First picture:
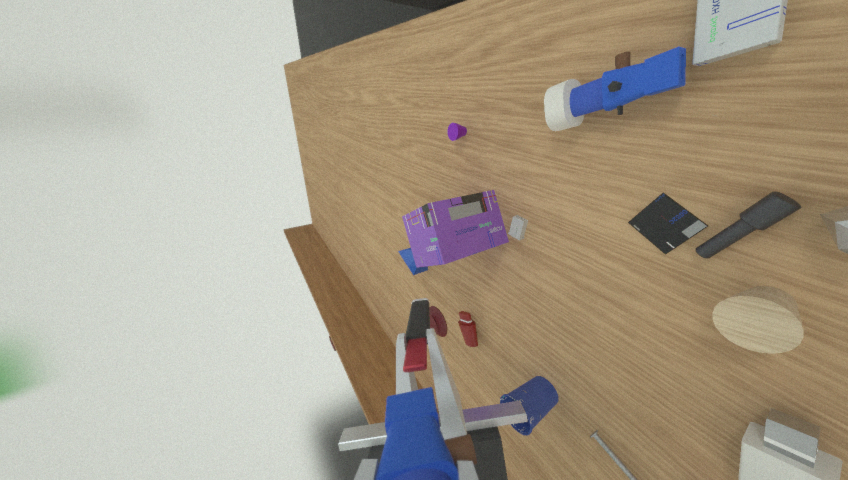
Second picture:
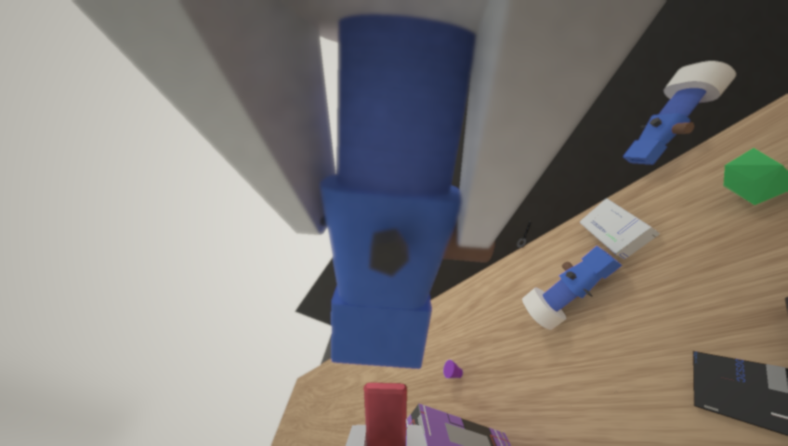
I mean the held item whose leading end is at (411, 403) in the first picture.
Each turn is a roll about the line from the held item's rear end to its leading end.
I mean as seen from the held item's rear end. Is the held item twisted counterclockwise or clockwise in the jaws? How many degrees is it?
10.0 deg counterclockwise
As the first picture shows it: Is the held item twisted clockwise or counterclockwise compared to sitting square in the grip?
counterclockwise
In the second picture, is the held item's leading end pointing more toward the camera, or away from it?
away
